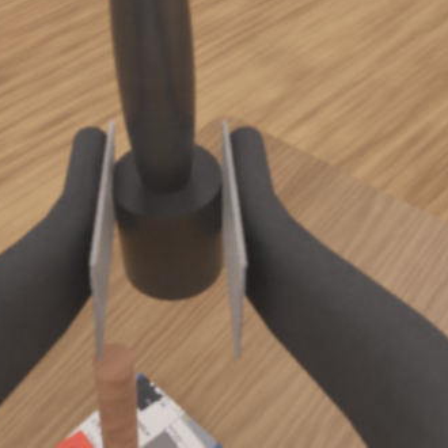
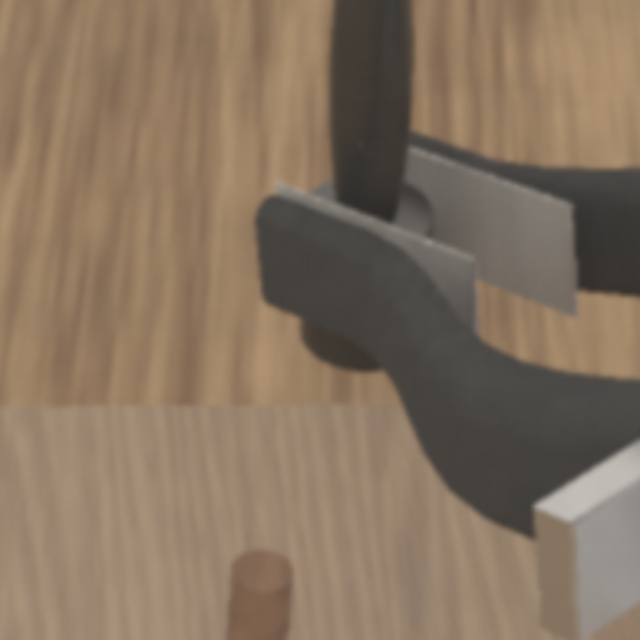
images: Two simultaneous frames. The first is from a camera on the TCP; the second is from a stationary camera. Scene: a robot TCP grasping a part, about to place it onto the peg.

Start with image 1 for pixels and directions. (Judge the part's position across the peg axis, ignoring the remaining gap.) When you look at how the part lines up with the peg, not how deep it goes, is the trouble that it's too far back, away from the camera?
No
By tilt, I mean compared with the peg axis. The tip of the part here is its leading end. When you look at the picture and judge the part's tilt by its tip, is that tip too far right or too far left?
The tip is too far right.
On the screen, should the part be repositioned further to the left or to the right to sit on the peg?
It should be repositioned further to the left.
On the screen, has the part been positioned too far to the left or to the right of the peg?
It has been positioned too far to the right.
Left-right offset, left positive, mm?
-12 mm
